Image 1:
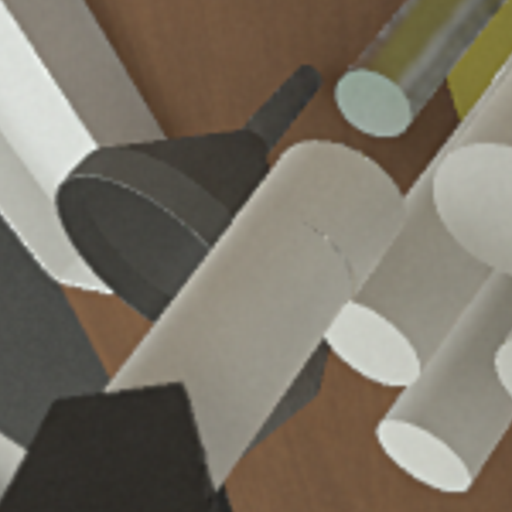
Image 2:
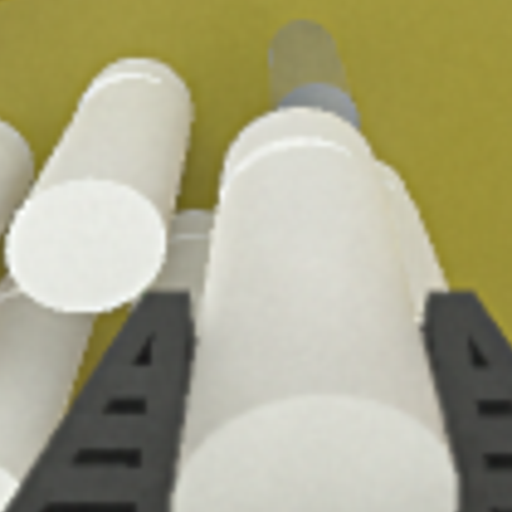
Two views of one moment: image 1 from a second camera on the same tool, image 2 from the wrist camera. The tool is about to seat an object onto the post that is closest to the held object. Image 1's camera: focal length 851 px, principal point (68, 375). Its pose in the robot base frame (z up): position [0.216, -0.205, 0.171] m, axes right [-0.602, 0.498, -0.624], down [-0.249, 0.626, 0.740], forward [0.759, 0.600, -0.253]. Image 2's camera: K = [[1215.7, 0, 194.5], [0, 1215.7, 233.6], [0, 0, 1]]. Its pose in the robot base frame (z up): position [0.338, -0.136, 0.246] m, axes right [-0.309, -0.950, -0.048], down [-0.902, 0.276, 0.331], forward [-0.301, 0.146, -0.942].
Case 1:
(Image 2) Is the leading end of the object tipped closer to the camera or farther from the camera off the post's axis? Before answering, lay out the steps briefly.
Leading end at (299, 182)
50 mm back along its center line: (306, 357)
If it were straight, that would be at (318, 342)
The difference has a component of 13.5 px farther from the camera
At about 10.03 px/mm, that's 13.5 / 10.03 = 1.3 mm
Its back end leans asin(1.3 / 50) = 1° that way, so its leading end points closer to the camera
So: Closer
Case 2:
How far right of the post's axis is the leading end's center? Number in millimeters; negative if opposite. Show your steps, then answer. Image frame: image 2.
Leading end at (299, 182), post at (315, 126)
Gap along the axis ≈ 14.8 mm
Pushed straight on, it lands at (296, 151)
Its miss has a component of 23.1 px left
Scale that way ≈ 7.16 px/mm
Offset = 23.1 / 7.16 = 3.2 mm
So: -3.2
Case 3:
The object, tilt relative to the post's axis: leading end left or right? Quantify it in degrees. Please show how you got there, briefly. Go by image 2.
Leading end at (299, 182)
50 mm back along its center line: (306, 357)
If it were straight, that would be at (318, 342)
The difference has a component of 13.2 px left
At about 11.03 px/mm, that's 13.2 / 11.03 = 1.2 mm
Its back end leans asin(1.2 / 50) = 1° that way, so its leading end points right
So: Right, 1°
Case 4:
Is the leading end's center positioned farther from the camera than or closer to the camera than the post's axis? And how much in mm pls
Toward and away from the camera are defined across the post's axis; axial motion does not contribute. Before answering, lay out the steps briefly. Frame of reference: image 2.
Image 2: leading end at (299, 182), post at (315, 126)
Image 1: leading end at (341, 192), post at (372, 104)
Let g be the gap along the axis, d the offset away from image 2's camera, and s the offset to the right in image 2
s ≈ -3.2 mm
In image 2 it looks 6.7 mm out along the axis: 0.25 g + 0.97 d + 0.04 s = 6.7
In image 1 it looks 11.7 mm out along the axis: 0.77 g - 0.4 d - 0.5 s = 11.7
Solving: g = 14.8 mm, d = 3.2 mm
So: Farther, 3.2 mm
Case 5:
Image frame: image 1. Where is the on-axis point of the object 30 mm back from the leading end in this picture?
(228, 347)
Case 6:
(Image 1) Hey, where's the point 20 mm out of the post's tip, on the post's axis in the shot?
(298, 196)
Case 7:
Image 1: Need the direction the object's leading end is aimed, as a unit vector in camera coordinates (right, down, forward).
[0.60, -0.76, 0.25]
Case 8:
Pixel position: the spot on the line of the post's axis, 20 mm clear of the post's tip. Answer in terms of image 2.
(323, 166)
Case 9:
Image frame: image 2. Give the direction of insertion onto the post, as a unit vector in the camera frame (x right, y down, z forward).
[0.05, -0.33, 0.94]
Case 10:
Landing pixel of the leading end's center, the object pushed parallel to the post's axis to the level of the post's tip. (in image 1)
(394, 124)
